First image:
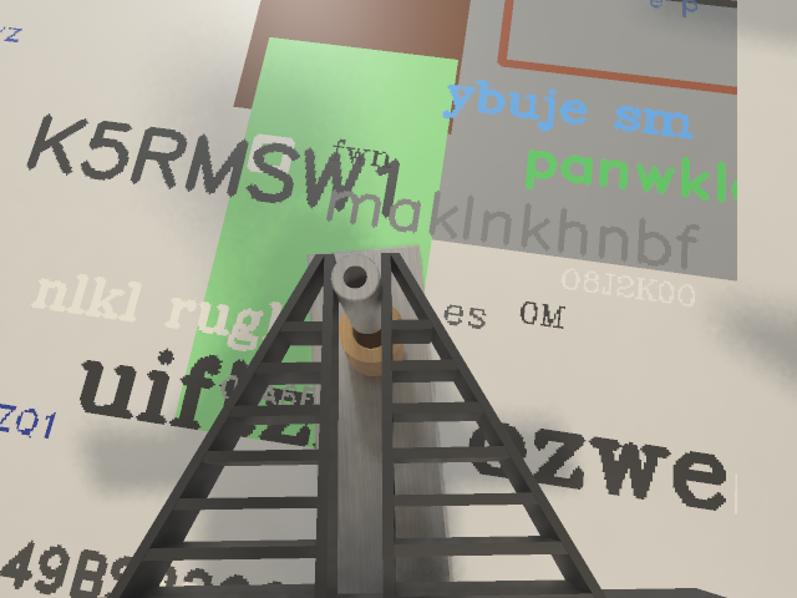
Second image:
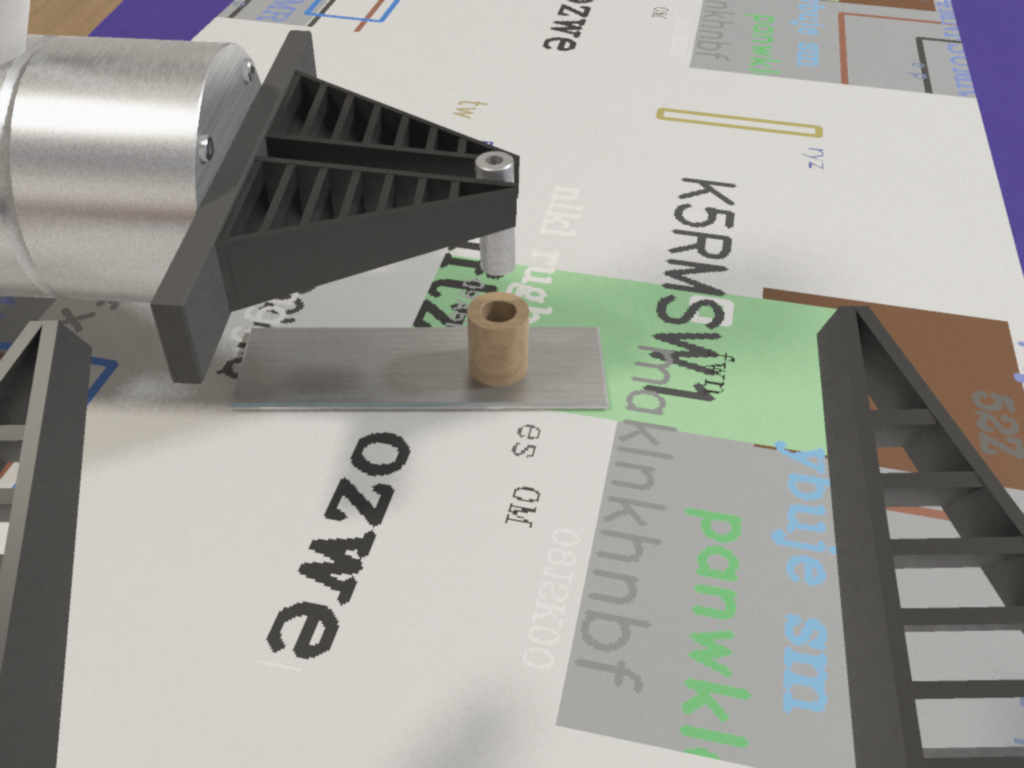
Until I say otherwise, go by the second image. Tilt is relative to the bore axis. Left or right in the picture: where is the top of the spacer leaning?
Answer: Left
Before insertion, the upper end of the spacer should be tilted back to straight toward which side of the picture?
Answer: Right
